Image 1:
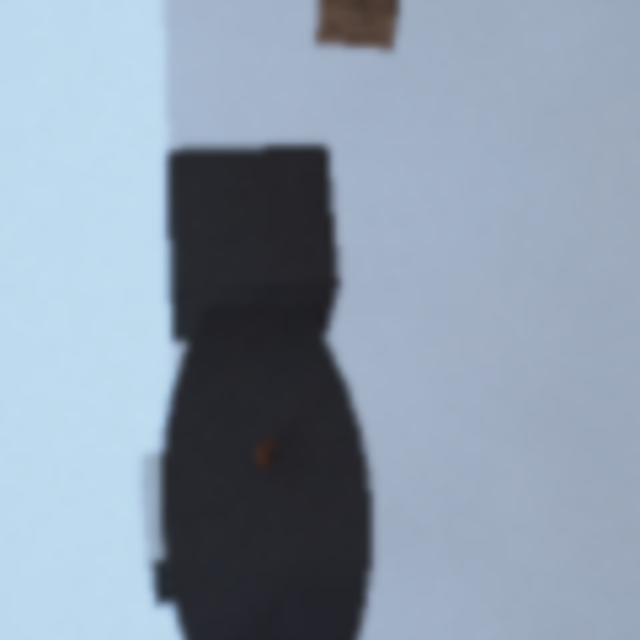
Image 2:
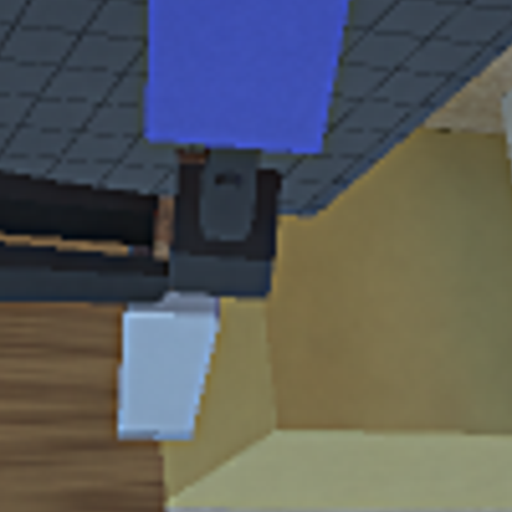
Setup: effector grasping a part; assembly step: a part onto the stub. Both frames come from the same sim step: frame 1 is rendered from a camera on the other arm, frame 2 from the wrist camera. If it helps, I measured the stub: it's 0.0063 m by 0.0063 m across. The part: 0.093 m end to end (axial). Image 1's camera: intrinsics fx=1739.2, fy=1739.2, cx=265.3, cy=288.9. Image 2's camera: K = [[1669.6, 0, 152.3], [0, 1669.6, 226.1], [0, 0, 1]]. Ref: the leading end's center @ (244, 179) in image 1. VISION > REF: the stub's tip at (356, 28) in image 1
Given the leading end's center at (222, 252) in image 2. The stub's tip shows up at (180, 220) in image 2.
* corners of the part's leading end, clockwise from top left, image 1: (164, 146), (330, 141), (317, 209), (165, 214)
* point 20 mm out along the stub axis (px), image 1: (338, 269)
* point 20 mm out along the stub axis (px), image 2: (188, 166)
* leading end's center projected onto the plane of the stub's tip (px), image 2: (216, 279)
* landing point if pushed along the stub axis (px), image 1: (256, 51)

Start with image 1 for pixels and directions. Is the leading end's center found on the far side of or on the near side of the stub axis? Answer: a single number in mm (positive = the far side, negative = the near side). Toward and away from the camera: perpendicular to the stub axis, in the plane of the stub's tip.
5

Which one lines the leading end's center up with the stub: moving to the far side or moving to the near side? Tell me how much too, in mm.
5 mm to the near side

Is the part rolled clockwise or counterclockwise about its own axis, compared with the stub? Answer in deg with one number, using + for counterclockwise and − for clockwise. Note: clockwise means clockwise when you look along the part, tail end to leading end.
-3

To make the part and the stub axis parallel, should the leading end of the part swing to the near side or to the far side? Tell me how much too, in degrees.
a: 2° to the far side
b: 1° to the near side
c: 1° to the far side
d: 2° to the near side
d

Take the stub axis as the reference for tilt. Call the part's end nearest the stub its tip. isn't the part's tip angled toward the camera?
no

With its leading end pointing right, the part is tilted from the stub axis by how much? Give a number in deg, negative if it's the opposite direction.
-8

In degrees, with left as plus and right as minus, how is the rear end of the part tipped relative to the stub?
-8°

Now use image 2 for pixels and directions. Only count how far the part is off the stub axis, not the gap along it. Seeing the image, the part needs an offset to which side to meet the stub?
The left

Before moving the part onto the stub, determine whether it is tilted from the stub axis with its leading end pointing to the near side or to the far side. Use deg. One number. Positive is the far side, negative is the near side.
-8
